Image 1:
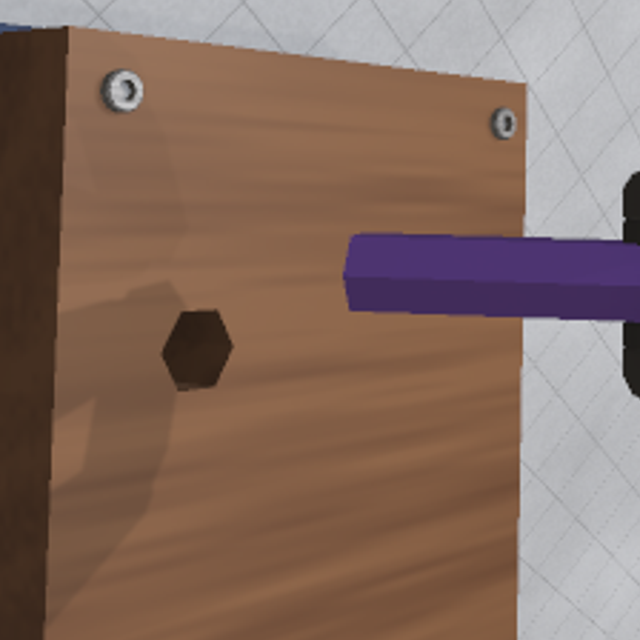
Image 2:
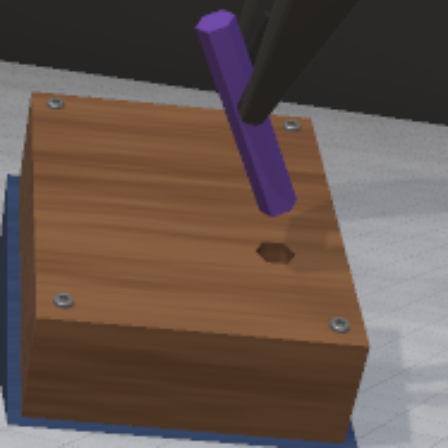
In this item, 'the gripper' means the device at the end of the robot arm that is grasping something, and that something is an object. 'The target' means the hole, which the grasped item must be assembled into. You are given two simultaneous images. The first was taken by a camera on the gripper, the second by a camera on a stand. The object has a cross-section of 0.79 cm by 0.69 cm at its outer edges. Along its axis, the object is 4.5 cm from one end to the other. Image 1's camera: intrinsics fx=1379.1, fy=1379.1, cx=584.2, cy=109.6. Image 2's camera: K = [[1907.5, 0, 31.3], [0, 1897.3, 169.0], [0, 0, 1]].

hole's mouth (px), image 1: (198, 349)
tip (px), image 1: (356, 271)
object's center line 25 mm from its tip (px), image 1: (623, 280)
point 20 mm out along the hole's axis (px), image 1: (344, 367)
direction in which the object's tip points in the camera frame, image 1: [-0.99, -0.01, 0.16]
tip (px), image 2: (278, 205)
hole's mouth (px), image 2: (275, 252)
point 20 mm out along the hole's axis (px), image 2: (293, 175)
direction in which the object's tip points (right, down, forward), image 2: [0.33, 0.79, 0.51]
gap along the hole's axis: 17.5 mm
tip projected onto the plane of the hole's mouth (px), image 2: (262, 274)
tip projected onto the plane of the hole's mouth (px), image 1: (230, 263)
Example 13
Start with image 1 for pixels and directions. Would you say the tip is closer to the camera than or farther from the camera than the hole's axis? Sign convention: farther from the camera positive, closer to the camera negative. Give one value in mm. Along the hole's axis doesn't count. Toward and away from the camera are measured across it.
2.7
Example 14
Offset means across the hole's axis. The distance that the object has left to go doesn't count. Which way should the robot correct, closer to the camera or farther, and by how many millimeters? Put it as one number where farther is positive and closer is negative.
-2.7 mm
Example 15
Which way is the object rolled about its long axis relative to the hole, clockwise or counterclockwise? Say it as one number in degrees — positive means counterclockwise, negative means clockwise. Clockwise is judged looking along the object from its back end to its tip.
3.5
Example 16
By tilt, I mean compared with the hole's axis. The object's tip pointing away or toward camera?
toward
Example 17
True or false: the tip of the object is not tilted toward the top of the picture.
True
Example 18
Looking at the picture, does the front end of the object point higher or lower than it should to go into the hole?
lower
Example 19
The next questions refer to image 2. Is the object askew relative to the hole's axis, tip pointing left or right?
right
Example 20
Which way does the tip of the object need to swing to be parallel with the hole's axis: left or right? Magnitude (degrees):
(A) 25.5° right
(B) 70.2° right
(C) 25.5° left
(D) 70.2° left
C
